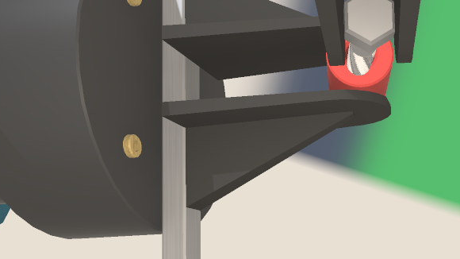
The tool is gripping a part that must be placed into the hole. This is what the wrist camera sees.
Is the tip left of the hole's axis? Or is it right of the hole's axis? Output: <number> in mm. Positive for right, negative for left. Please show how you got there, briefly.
Tip at (358, 63), hole at (360, 53)
Gap along the axis ≈ 4.0 mm
Pushed straight in, it lands at (358, 70)
Its miss has a component of 0.6 px left
Scale that way ≈ 4.77 px/mm
Offset = 0.6 / 4.77 = 0.1 mm
Final answer: -0.1
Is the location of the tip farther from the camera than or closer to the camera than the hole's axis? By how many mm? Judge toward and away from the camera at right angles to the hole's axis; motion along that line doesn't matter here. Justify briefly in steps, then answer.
Tip at (358, 63), hole at (360, 53)
Gap along the axis ≈ 4.0 mm
Pushed straight in, it lands at (358, 70)
Its miss has a component of 17.3 px closer to the camera
Scale that way ≈ 4.61 px/mm
Offset = 17.3 / 4.61 = 3.8 mm
Final answer: 3.8 mm closer
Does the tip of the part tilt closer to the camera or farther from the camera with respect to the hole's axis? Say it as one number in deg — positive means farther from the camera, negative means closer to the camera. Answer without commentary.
6
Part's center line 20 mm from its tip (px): (365, 34)
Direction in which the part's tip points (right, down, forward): [-0.07, 0.00, 1.00]
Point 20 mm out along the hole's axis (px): (363, 11)
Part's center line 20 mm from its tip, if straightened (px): (361, 22)
